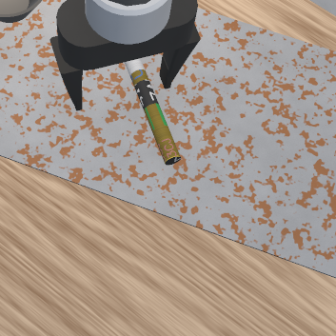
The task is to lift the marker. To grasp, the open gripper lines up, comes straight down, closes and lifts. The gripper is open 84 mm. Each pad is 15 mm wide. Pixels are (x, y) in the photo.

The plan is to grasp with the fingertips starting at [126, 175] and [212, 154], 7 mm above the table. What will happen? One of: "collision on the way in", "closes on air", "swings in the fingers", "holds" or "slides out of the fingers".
holds
